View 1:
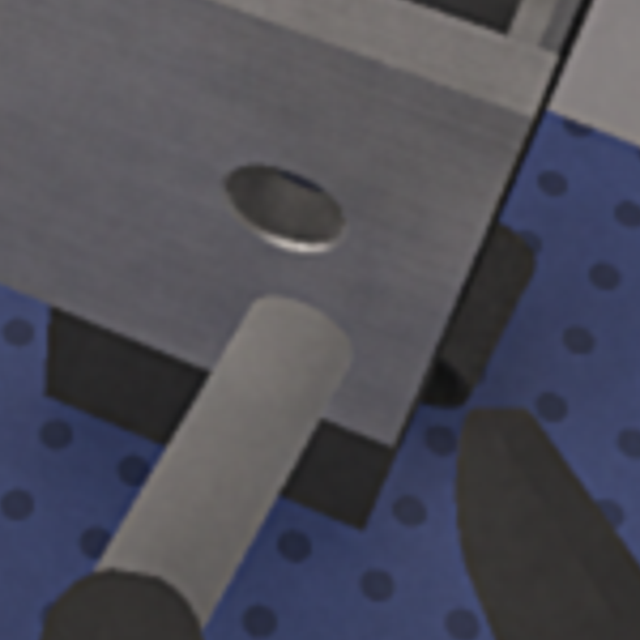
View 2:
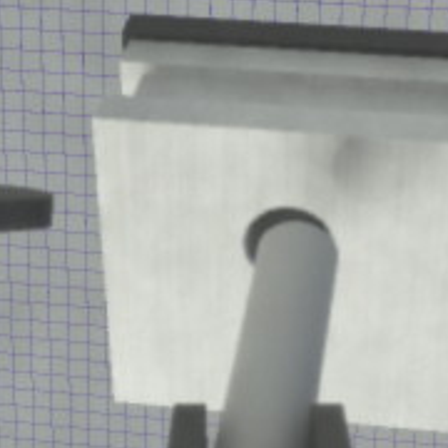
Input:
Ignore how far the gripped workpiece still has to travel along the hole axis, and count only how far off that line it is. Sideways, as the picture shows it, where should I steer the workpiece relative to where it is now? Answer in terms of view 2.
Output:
Further left

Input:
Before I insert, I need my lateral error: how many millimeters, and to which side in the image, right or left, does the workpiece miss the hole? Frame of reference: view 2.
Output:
2 mm, right

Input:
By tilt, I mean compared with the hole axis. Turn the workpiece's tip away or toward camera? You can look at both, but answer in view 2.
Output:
away

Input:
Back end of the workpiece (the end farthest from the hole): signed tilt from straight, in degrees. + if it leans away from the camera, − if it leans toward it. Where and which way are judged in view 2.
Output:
5°

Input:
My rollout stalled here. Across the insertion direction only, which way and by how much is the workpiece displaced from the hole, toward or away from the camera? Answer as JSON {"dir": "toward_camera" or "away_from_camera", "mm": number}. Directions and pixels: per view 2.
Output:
{"dir": "toward_camera", "mm": 7}
